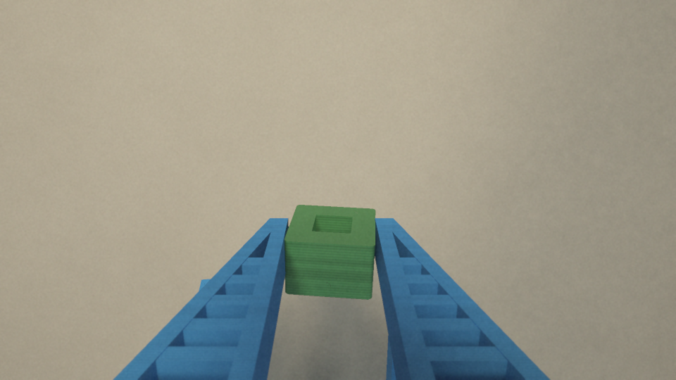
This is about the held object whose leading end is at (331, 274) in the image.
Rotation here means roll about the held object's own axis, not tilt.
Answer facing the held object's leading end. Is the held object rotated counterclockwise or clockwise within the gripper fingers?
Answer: Counterclockwise
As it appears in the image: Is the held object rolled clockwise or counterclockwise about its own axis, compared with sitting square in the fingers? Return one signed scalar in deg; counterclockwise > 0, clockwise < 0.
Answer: -5
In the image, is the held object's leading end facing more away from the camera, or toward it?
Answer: Away
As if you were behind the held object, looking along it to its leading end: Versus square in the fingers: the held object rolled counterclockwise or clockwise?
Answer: Clockwise
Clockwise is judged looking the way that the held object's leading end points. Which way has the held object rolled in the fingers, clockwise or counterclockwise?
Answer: Clockwise
